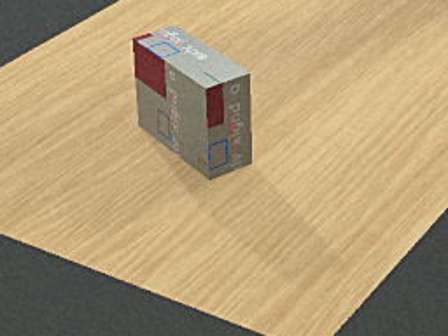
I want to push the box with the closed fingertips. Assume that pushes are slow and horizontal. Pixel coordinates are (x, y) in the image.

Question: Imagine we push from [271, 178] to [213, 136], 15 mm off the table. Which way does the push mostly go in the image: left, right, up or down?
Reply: left

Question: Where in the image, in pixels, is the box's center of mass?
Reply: [192, 100]

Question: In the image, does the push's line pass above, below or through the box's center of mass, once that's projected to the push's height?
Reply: Through it

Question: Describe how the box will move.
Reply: It slides along with almost no turn.
